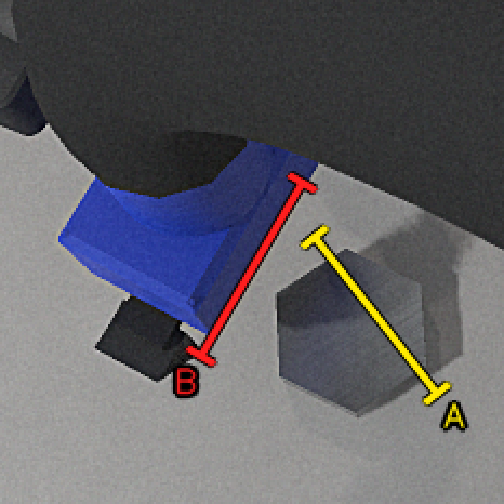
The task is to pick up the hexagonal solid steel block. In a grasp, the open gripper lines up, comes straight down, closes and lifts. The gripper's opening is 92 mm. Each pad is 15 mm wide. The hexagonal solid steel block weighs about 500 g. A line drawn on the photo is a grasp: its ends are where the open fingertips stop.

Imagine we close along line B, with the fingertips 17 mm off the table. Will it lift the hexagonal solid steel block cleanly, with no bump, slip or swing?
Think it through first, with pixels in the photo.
Open fingertips: (201, 356) and (302, 182)
Way in: clear.
Between the pads: nothing. They close 8 mm to the side of it.
Answer: No.
